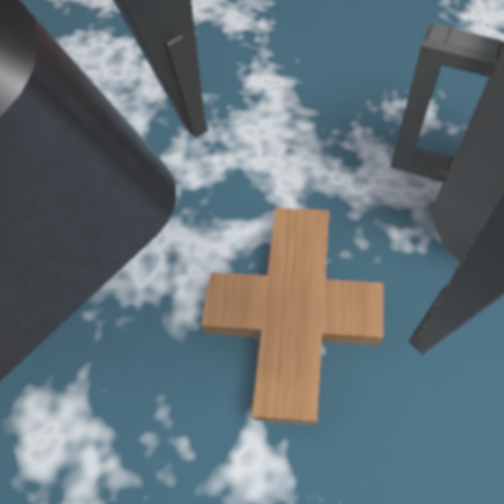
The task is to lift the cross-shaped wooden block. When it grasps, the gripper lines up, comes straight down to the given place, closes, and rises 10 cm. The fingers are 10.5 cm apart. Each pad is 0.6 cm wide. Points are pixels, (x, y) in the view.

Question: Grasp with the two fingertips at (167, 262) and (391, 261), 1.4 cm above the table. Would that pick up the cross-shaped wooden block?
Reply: No.
